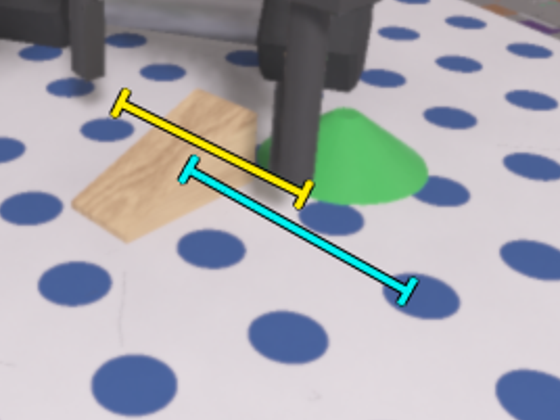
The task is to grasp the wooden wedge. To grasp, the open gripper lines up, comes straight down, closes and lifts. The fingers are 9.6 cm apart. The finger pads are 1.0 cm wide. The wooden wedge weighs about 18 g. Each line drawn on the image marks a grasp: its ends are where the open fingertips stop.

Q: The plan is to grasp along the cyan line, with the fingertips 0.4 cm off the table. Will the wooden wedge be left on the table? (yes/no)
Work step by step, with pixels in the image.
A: Open fingertips: (188, 169) and (407, 291)
Way in: a finger hits the wooden wedge at (198, 121).
Answer: yes
